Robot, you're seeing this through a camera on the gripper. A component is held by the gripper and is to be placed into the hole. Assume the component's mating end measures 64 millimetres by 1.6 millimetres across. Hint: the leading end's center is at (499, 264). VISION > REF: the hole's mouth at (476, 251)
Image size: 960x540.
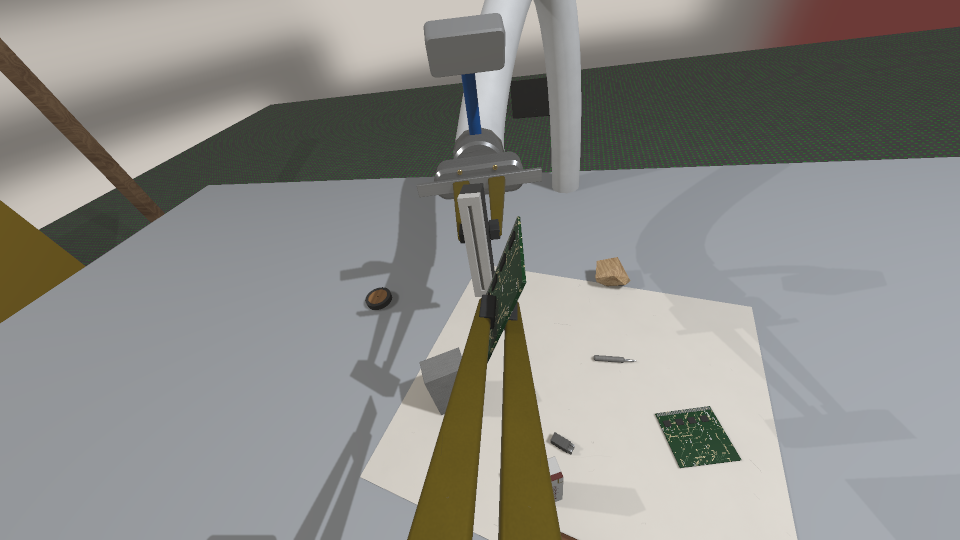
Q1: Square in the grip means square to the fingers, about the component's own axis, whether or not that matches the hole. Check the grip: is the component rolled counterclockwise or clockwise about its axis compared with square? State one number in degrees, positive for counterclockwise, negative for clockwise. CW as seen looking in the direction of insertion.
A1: -14
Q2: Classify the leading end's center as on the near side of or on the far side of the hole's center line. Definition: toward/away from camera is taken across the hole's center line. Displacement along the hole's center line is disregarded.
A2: Near side
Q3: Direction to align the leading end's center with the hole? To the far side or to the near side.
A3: Far side
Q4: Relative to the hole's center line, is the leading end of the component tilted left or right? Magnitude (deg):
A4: Left, 3°
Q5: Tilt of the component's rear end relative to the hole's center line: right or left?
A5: Right
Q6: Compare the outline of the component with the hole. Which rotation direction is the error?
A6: Clockwise
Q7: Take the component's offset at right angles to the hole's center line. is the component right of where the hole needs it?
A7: yes
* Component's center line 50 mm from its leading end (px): (498, 323)
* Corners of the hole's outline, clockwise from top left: (468, 208), (471, 207), (484, 289), (481, 289)
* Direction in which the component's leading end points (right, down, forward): [0.06, -0.56, 0.82]
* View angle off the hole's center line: 32°
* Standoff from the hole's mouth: 24.7 mm
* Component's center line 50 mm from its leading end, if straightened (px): (491, 324)
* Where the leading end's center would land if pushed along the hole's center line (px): (502, 242)
